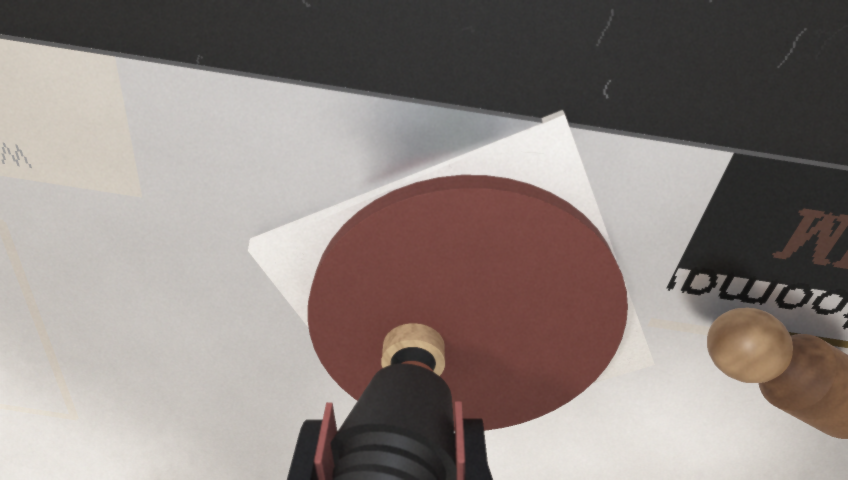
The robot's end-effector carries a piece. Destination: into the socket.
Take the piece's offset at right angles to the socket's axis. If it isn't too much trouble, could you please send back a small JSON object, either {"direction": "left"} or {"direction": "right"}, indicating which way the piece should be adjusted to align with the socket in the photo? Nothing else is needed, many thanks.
{"direction": "left"}

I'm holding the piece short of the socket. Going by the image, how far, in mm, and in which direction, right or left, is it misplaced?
0.7 mm, right

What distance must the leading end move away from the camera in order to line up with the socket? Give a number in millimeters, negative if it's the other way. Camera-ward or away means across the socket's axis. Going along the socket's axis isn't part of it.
8.3

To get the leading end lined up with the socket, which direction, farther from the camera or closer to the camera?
Farther

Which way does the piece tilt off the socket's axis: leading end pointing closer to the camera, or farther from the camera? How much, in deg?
Closer, 1.5°

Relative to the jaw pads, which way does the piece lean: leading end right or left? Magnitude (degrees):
Right, 9.5°

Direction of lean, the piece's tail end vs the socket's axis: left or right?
Left

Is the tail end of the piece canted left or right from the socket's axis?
Left
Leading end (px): (415, 375)
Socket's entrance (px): (413, 363)
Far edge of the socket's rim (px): (412, 378)
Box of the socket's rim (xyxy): [391, 347, 435, 378]
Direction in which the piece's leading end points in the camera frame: [0.18, -0.55, 0.81]
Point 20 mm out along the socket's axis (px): (410, 423)
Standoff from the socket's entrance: 12.2 mm
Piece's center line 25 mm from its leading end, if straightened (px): (412, 464)
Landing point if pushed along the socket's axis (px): (416, 341)
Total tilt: 9.6°
